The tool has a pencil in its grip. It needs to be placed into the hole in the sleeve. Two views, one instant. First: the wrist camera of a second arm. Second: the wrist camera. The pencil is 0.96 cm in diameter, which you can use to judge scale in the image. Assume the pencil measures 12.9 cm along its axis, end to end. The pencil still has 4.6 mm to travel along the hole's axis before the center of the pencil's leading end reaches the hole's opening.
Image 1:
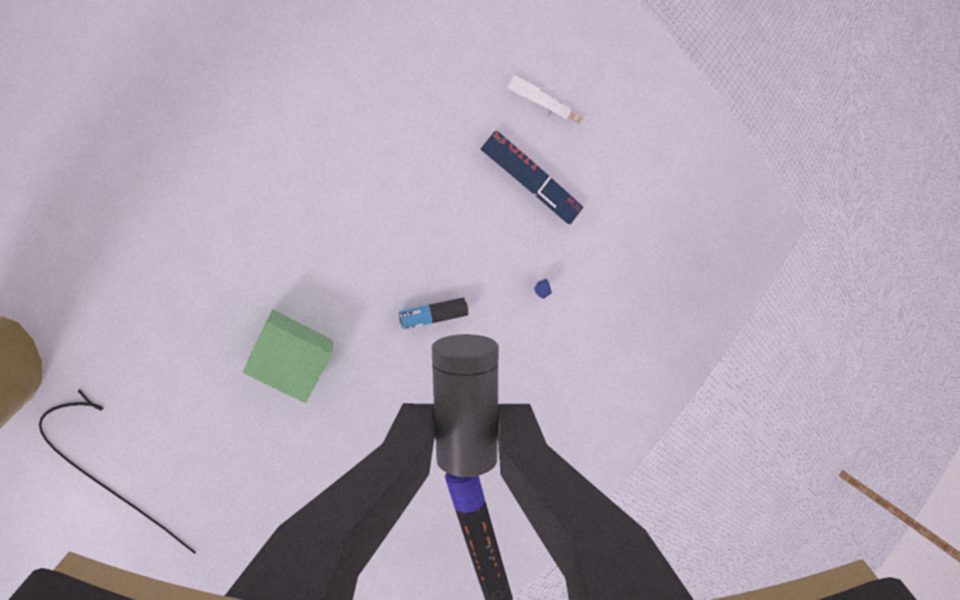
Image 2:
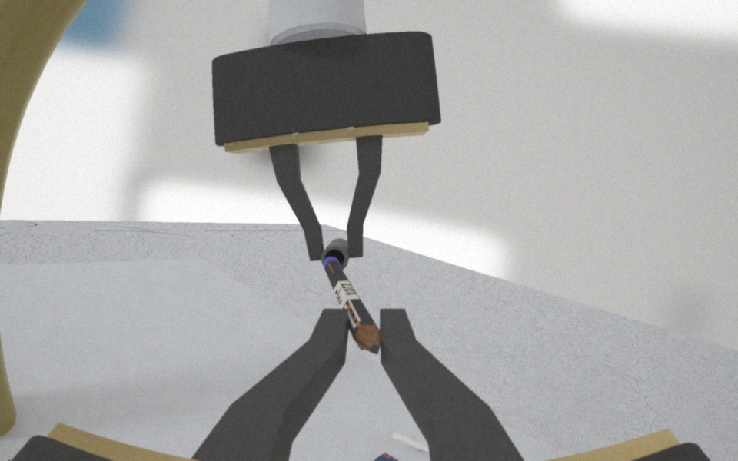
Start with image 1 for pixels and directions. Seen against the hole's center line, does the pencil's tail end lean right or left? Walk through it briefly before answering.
Leading end at (460, 470)
50 mm back along its center line: (494, 584)
If it were straight, that would be at (463, 587)
The difference has a component of 30.8 px right
At about 2.97 px/mm, that's 30.8 / 2.97 = 10.4 mm
Its tail end leans asin(10.4 / 50) = 12° that way, so its leading end points left
=> Right
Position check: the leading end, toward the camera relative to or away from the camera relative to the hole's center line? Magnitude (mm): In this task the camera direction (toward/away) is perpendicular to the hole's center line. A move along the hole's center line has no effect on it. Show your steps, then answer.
Image 1: leading end at (460, 470), hole at (466, 460)
Image 2: leading end at (330, 264), hole at (334, 259)
Let g be the gap along the axis, d the offset away from image 1's camera, and s the offset to the right in image 1
s ≈ -1.9 mm
In image 1 it looks 2.9 mm out along the axis: 0.84 g - 0.55 d = 2.9
In image 2 it looks 3.6 mm out along the axis: 0.22 g + 0.84 d - 0.5 s = 3.6
Solving: g = 4.7 mm, d = 1.9 mm
=> Away, 1.9 mm
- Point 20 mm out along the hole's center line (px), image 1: (467, 515)
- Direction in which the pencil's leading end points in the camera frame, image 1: [-0.21, -0.94, -0.26]
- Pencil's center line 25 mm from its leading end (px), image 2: (335, 273)
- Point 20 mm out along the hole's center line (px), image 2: (331, 266)
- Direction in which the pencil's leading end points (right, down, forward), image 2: [-0.20, -0.11, 0.97]
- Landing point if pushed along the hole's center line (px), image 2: (331, 262)
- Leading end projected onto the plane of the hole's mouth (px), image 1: (459, 457)
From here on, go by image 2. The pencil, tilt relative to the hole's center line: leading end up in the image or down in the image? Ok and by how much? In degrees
0 deg
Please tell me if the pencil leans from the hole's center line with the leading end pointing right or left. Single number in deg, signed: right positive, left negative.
-12
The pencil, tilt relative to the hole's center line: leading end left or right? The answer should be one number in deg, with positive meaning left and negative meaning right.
12
